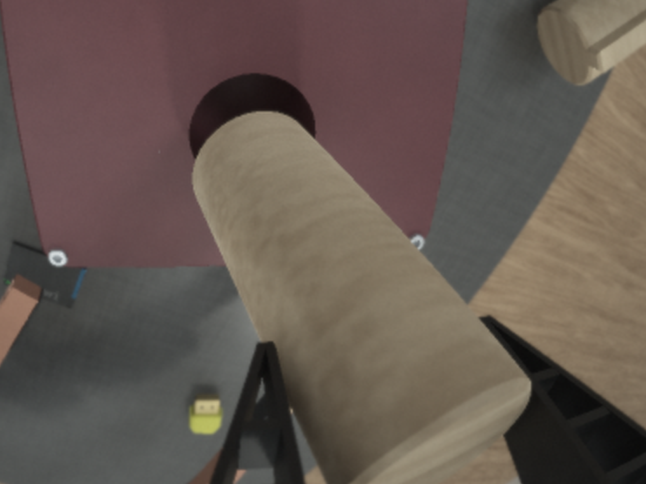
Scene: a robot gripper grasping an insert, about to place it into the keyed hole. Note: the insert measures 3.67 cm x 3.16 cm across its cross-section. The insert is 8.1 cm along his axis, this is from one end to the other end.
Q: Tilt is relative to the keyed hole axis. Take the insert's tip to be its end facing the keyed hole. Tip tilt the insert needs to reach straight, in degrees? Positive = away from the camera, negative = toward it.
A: +8°

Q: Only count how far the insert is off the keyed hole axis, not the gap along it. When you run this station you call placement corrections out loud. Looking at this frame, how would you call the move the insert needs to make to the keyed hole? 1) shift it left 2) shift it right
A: 2

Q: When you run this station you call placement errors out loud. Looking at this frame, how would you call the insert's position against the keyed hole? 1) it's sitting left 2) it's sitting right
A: 1

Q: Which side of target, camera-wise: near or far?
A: Far.

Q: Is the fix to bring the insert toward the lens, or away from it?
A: Toward the lens, 3.8 mm.

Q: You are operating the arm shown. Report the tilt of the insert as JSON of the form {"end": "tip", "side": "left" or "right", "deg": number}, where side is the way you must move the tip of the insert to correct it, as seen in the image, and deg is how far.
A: {"end": "tip", "side": "right", "deg": 12}

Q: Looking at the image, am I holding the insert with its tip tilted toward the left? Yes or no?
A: Yes

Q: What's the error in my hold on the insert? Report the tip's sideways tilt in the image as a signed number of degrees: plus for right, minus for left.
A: -12°
